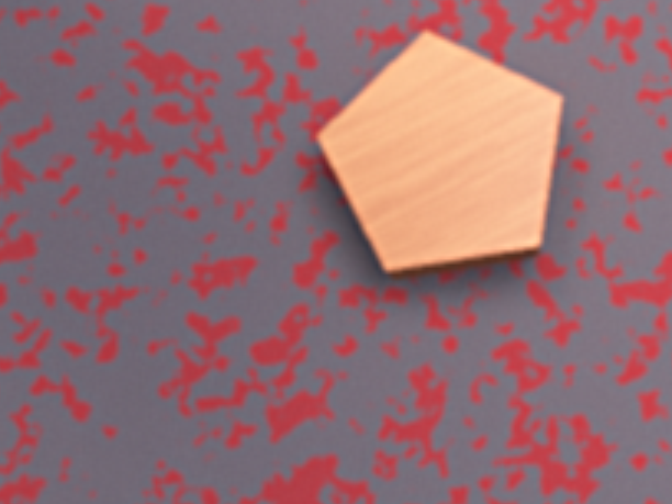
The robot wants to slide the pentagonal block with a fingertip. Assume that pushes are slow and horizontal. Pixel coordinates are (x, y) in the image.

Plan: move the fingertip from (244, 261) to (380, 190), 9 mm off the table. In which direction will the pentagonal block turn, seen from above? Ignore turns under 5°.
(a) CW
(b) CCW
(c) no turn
c
